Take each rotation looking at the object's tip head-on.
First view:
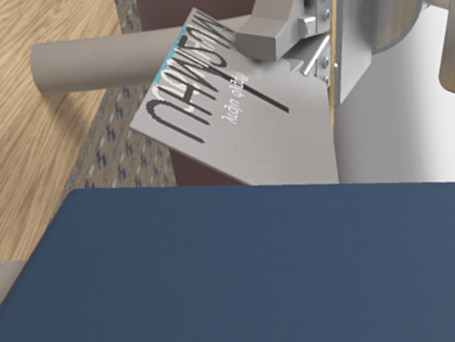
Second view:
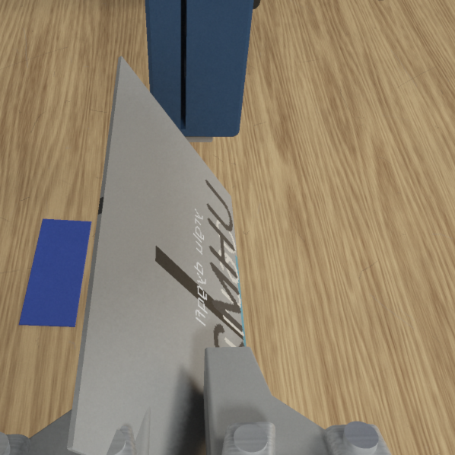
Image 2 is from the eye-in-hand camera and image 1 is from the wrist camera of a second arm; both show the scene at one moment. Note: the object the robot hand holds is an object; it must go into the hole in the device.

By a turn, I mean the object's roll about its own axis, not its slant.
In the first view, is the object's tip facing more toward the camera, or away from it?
Toward

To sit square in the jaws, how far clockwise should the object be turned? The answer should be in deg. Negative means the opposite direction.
-32

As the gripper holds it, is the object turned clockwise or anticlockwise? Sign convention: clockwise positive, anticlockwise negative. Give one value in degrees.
32
